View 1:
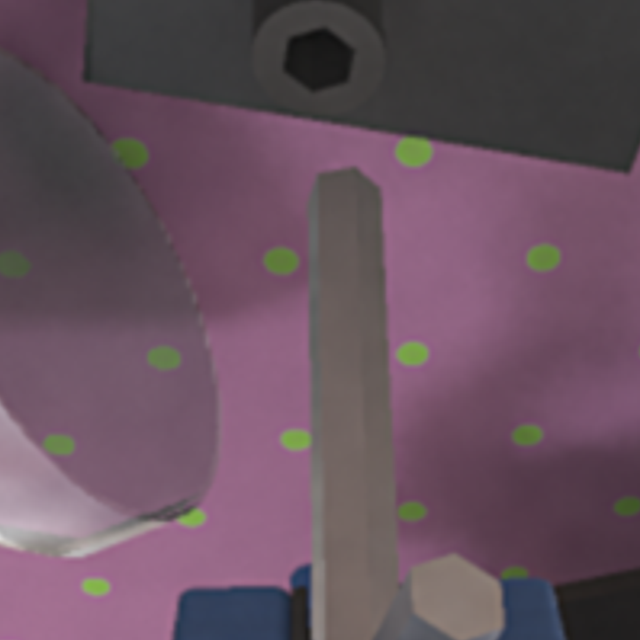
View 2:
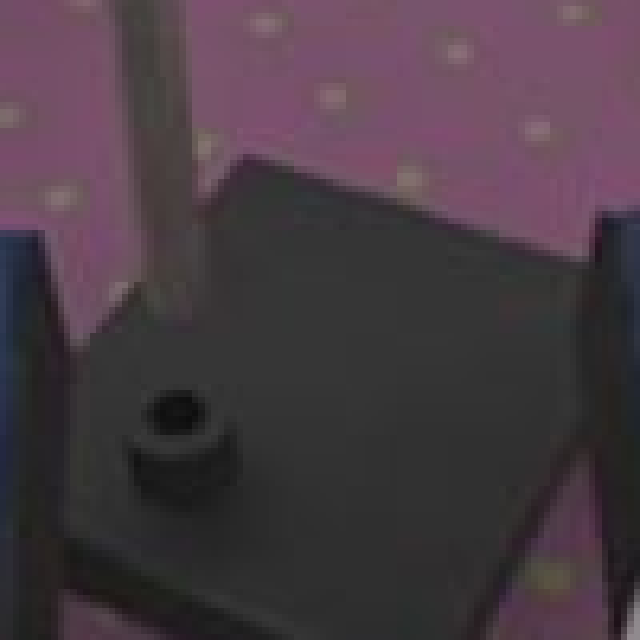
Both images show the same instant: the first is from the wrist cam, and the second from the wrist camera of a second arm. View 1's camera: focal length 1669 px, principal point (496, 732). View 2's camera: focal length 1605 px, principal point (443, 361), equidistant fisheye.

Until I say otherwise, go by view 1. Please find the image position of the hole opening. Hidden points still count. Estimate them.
(318, 60)

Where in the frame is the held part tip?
(344, 192)

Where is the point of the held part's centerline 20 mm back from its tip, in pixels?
(349, 385)

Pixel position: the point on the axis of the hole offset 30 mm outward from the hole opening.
(324, 322)

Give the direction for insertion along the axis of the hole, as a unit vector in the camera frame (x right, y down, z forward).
[-0.07, -0.85, 0.53]

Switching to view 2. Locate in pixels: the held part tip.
(178, 299)

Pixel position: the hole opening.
(176, 413)

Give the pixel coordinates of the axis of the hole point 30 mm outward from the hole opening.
(144, 169)

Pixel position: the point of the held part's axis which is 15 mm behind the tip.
(161, 168)

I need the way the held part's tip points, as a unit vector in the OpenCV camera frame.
[-0.03, 0.67, 0.74]

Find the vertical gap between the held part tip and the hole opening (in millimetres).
15.8

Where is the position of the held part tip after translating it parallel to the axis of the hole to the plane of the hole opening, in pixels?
(193, 418)

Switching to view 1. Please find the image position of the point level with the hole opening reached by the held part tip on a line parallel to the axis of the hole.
(340, 62)

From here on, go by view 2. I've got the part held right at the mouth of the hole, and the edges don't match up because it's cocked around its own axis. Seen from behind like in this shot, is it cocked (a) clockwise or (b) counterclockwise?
a

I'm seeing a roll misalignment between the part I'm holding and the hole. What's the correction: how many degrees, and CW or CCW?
6° CCW

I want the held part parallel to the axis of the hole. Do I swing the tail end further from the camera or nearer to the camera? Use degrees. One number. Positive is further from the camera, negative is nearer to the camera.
1

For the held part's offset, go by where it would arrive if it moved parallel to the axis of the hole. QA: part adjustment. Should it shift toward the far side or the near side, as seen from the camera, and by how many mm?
Far side, 0.9 mm

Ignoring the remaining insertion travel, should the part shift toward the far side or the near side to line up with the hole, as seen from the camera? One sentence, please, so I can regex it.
It should shift toward the far side.

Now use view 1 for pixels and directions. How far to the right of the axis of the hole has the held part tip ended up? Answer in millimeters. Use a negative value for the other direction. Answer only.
1.7

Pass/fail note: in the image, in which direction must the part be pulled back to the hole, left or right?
Left
